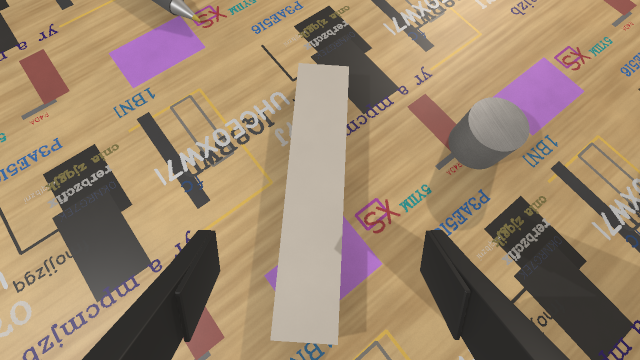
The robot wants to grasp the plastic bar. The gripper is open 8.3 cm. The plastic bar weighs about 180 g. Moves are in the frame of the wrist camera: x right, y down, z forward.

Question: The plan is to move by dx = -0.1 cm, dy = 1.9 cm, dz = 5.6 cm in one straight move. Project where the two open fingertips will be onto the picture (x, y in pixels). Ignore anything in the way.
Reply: (247, 261) and (388, 261)

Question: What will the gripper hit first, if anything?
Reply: Nothing

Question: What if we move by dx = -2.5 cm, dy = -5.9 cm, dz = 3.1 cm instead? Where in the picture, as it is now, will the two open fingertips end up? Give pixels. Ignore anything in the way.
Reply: (189, 120) and (354, 121)

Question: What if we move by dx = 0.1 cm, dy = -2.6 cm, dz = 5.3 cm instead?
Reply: (250, 185) and (394, 185)
